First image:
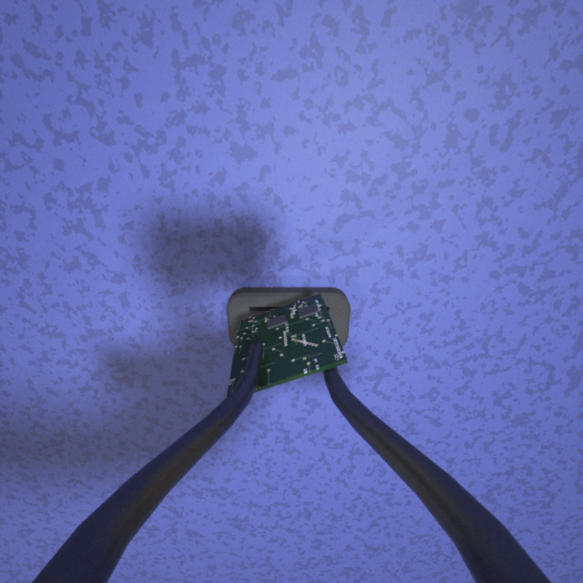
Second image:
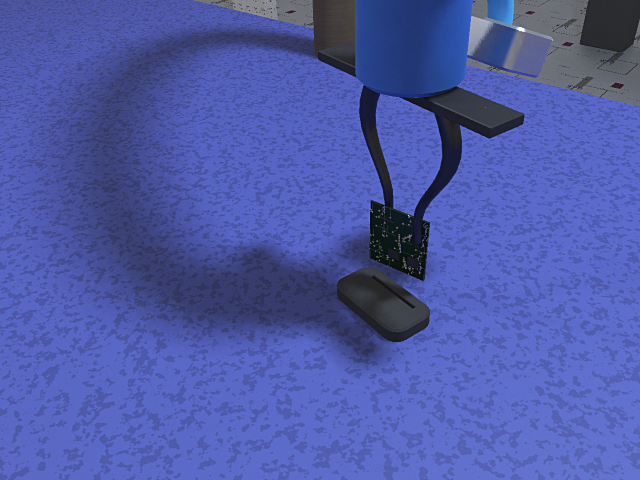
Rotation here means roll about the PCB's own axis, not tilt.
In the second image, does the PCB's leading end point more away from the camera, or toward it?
Away
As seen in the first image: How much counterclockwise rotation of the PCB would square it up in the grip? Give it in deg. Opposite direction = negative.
-18.8
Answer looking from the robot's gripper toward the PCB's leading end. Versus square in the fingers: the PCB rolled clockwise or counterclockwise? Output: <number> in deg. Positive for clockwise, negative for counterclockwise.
-18.8
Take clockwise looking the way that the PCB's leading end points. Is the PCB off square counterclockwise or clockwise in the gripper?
Counterclockwise
